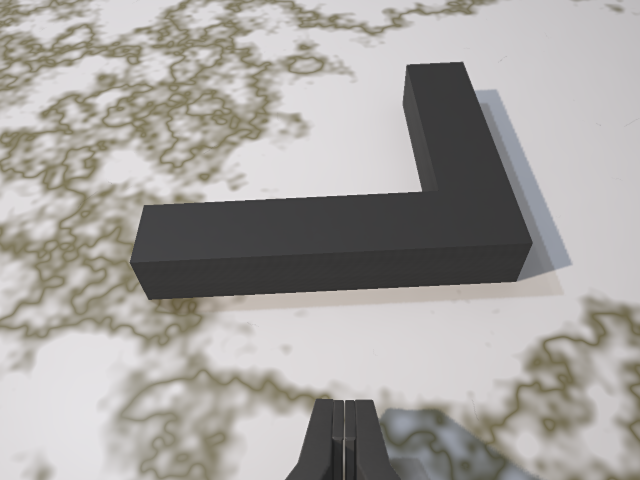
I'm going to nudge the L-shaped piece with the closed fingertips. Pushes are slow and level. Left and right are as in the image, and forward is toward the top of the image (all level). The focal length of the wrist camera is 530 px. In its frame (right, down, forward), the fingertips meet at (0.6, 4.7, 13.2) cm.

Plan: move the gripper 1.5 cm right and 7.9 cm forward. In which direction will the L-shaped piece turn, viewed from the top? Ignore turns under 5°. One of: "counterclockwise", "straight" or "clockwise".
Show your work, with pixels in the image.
The push goes from (344, 430) to (382, 201).
In the image, it goes mostly up.
The center of mass is at (380, 199). Projected to the push's height, it's at (380, 191).
The push's line passes through the center of mass.
Pushing up, through the center of mass, slides it with almost no turn.
Answer: straight

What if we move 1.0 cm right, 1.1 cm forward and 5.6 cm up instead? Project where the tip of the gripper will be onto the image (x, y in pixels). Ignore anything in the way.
(398, 254)
